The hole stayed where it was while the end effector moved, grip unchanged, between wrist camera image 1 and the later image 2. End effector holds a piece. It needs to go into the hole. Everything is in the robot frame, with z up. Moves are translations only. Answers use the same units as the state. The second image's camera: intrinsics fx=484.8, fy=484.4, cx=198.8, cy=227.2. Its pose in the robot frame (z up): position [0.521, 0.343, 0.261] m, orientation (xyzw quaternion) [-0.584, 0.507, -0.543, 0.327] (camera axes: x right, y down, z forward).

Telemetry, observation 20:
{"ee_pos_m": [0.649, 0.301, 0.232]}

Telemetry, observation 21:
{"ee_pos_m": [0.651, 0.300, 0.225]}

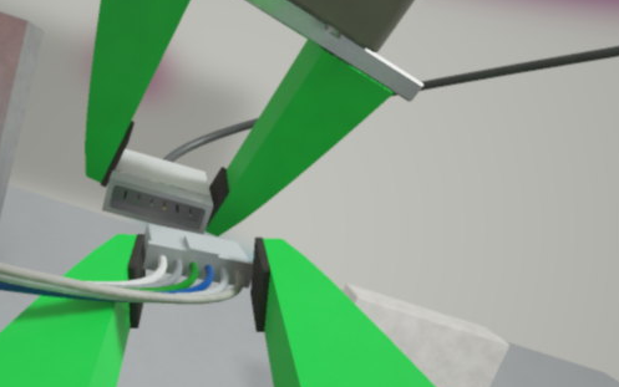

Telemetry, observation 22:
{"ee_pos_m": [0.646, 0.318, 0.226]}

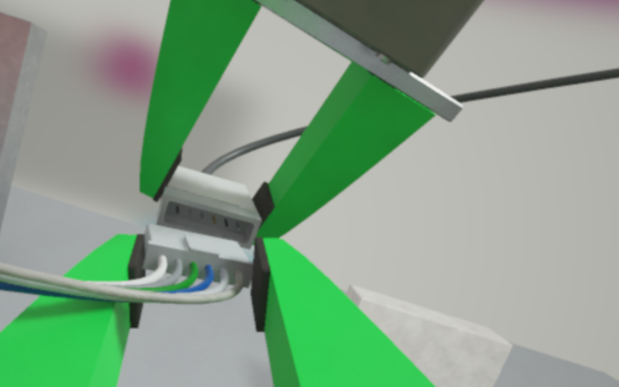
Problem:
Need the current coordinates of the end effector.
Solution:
[0.646, 0.318, 0.226]
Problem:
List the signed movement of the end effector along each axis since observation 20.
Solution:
[-0.003, 0.017, -0.006]
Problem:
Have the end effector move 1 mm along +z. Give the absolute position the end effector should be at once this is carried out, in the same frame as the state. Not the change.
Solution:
[0.646, 0.318, 0.227]
